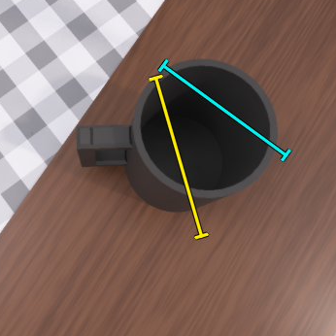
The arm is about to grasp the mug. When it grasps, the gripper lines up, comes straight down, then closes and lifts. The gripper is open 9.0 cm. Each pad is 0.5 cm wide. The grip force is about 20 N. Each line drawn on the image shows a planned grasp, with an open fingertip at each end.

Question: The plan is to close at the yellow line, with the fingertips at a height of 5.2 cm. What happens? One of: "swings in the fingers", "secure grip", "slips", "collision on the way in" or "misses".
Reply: secure grip
